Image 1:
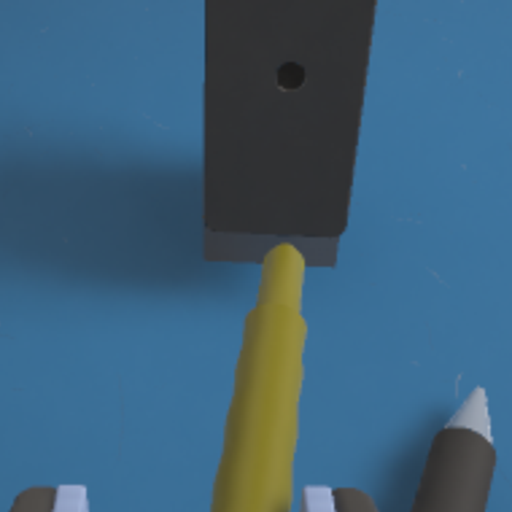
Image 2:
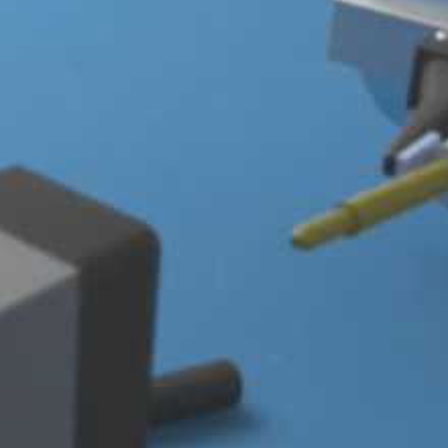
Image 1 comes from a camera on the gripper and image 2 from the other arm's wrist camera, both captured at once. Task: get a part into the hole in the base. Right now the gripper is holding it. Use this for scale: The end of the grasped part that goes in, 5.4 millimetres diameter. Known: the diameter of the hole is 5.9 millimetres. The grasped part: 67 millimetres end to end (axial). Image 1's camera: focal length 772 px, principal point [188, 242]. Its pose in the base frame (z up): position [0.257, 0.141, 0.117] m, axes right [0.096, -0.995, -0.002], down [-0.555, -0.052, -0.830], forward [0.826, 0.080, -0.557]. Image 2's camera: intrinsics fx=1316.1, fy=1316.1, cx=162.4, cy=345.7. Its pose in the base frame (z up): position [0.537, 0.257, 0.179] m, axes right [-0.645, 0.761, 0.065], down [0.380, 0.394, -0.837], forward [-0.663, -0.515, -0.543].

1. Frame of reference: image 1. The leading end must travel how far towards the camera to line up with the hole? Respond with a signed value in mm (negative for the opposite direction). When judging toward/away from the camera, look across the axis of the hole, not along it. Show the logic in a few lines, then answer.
Image 1: leading end at [285, 252], hole at [290, 76]
Image 2: leading end at [294, 242], hole at [72, 358]
Let g be the gap along the axis, d the offset away from image 1's camera, and s the offset to the right in image 1
s ≈ -1.5 mm
In image 1 it looks 23.0 mm out along the axis: 0.37 g + 0.93 d + 0.01 s = 23.0
In image 2 it looks 48.6 mm out along the axis: 0.79 g - 0.47 d - 0.4 s = 48.6
Solving: g = 61.0 mm, d = 0.5 mm
Final answer: +0.5
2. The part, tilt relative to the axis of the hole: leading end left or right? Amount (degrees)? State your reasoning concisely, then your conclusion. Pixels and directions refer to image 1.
Leading end at [285, 252]
30 mm back along its center line: [262, 417]
If it were straight, that would be at [287, 416]
The difference has a component of 25.3 px left
At about 9.75 px/mm, that's 25.3 / 9.75 = 2.6 mm
Its back end leans asin(2.6 / 30) = 5° that way, so its leading end points right
Final answer: 5 degrees right
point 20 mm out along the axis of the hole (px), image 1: [291, 119]
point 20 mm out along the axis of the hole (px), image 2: [152, 314]
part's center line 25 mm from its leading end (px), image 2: [373, 208]
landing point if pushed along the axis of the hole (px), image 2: [78, 365]
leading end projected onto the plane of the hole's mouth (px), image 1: [283, 79]
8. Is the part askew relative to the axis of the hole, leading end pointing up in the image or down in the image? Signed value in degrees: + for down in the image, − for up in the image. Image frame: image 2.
-4
